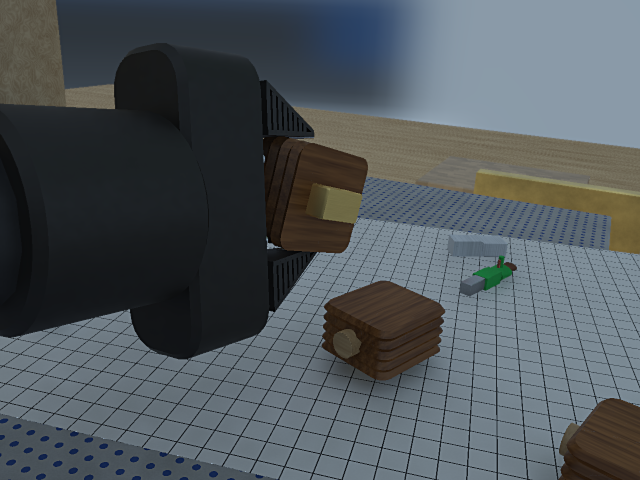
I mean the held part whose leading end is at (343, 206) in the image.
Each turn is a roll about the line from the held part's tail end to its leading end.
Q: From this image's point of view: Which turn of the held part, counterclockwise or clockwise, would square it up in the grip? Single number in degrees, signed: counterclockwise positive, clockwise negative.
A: 11
